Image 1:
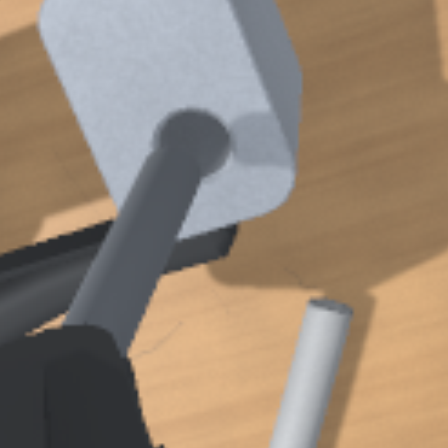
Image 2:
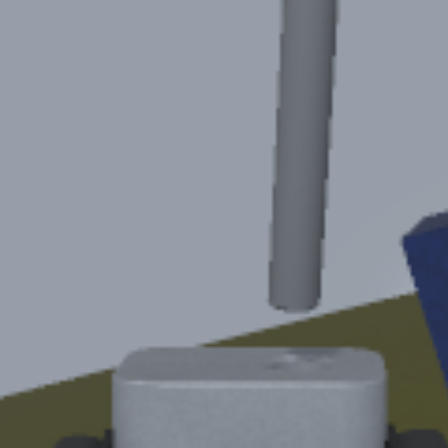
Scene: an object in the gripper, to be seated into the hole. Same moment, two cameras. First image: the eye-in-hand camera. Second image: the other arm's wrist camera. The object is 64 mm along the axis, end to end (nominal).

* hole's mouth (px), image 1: (193, 146)
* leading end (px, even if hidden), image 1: (173, 170)
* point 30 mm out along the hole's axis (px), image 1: (163, 262)
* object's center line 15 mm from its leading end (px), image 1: (141, 240)
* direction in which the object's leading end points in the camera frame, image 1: [0.32, -0.47, 0.82]
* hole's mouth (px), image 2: (299, 362)
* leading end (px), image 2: (293, 305)
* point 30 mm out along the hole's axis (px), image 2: (299, 135)
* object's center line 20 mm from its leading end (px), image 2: (301, 154)
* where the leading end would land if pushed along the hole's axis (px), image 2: (293, 364)
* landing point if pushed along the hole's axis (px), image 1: (181, 144)
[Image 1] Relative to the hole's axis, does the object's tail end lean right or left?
left
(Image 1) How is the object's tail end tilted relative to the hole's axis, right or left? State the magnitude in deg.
5° left
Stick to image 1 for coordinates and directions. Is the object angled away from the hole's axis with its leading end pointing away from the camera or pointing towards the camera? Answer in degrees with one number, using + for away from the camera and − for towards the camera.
-7
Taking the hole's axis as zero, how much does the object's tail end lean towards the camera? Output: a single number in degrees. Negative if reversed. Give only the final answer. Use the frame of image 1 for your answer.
-7
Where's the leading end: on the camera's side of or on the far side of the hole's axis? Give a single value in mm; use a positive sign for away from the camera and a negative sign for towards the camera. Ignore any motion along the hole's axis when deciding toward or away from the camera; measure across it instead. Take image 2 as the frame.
-1.3
